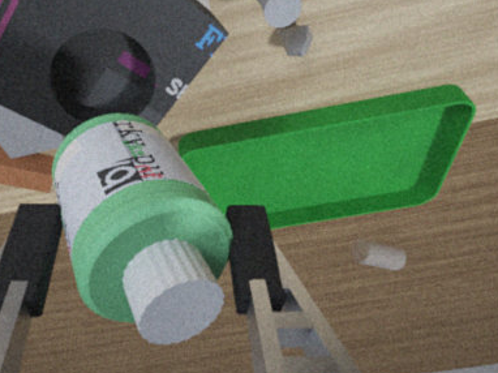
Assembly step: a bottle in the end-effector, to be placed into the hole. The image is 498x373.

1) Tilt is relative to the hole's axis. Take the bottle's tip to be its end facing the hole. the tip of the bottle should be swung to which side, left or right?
right
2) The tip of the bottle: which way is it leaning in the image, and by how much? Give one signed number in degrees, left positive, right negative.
9.8°
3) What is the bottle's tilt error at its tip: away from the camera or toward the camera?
The tip is off by 4.6° away from the camera.
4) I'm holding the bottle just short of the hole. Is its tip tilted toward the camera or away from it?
Away from the camera.
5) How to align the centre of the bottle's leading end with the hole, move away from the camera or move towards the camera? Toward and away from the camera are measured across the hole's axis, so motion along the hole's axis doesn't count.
Towards
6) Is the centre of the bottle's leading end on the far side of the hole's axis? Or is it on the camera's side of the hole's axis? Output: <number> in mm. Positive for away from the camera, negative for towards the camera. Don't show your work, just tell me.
10
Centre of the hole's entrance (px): [104, 81]
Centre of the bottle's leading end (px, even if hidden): [113, 166]
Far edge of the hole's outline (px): [109, 126]
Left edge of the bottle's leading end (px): [59, 177]
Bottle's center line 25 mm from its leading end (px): [135, 214]
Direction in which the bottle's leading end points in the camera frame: [-0.38, -0.54, 0.75]
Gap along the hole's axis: 39 mm
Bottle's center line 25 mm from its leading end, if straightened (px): [120, 222]
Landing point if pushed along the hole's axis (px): [105, 105]
